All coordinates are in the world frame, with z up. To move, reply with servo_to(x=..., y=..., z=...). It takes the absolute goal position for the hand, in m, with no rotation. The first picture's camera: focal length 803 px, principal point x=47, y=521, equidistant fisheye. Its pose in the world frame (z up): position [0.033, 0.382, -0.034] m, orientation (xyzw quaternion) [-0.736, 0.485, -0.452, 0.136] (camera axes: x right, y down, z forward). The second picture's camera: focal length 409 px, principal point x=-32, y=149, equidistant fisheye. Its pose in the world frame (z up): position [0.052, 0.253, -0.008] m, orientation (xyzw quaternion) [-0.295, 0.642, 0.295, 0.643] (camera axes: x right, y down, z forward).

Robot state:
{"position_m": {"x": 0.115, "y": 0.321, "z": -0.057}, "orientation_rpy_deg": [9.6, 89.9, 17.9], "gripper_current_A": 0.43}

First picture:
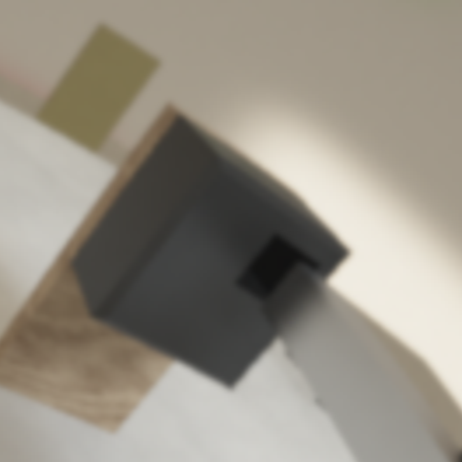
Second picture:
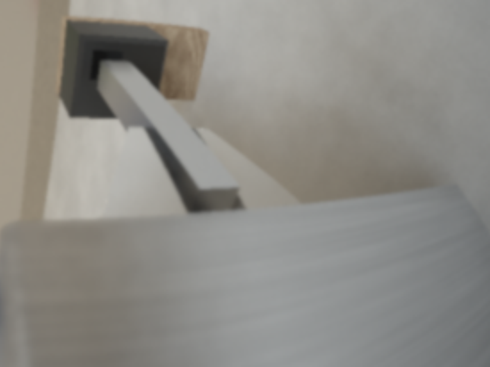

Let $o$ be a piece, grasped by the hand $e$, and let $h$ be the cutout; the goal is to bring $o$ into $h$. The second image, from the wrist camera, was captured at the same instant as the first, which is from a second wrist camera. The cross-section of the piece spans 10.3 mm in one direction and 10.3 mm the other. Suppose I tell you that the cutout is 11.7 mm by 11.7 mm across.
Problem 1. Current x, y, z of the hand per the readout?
{"x": 0.115, "y": 0.321, "z": -0.057}
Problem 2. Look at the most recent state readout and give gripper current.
0.43 A
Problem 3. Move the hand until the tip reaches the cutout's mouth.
servo_to(x=0.124, y=0.324, z=-0.057)
